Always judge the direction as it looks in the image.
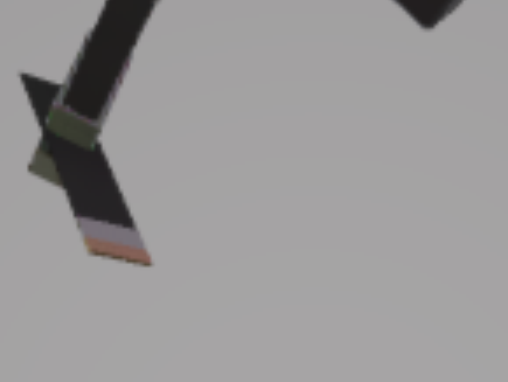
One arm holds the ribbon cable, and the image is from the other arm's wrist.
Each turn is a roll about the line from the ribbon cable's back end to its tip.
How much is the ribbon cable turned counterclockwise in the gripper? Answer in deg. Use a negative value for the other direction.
-9
